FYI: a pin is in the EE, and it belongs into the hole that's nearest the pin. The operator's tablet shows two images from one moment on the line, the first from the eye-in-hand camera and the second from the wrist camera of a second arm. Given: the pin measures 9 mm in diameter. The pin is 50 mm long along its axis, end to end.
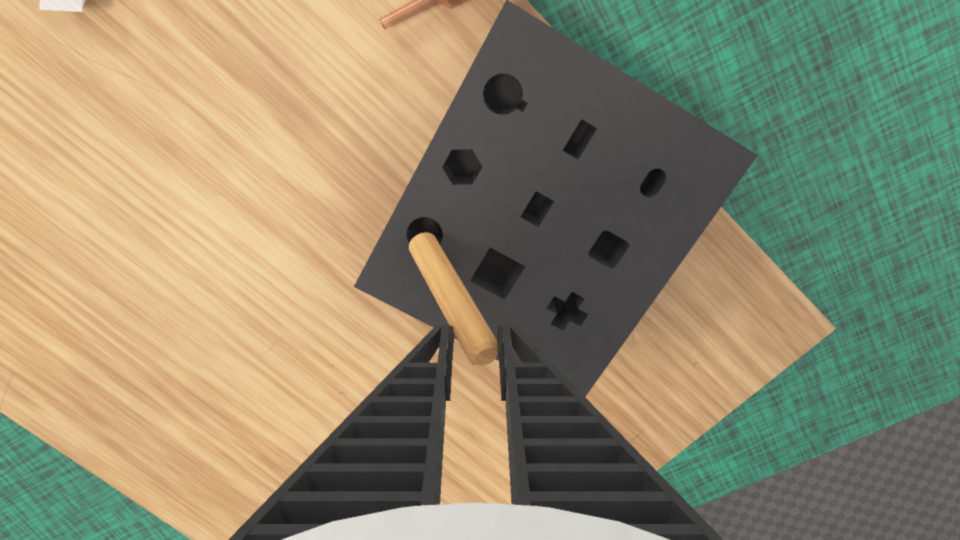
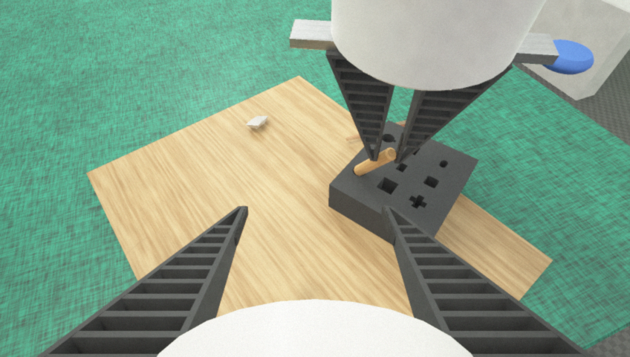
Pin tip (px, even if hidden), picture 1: [421, 242]
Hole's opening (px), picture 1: [424, 234]
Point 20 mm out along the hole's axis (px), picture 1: [418, 254]
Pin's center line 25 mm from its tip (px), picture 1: [450, 293]
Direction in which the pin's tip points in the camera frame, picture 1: [-0.40, -0.63, 0.67]
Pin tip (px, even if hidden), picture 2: [358, 170]
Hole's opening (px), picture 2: [359, 170]
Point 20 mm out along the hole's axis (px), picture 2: [361, 154]
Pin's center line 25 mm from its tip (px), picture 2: [373, 162]
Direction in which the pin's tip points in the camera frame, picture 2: [-0.34, 0.22, 0.91]
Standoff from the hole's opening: 1.9 mm
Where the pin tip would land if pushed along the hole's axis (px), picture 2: [358, 172]
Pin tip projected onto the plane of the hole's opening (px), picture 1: [421, 240]

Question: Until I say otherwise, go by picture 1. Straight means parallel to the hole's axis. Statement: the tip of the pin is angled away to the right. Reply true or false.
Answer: false

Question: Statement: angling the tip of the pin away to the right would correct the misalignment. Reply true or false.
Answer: true

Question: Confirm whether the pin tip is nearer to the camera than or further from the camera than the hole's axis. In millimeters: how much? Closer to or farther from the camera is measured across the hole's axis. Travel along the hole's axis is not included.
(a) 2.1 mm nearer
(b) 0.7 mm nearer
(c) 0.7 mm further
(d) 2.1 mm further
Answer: d

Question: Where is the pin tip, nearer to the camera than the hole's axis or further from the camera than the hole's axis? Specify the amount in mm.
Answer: 2.1 mm further

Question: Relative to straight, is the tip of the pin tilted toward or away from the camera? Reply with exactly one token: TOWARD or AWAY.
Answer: TOWARD

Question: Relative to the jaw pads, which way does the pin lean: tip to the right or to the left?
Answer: Left

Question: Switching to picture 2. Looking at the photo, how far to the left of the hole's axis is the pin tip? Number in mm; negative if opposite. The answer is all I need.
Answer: +0.9
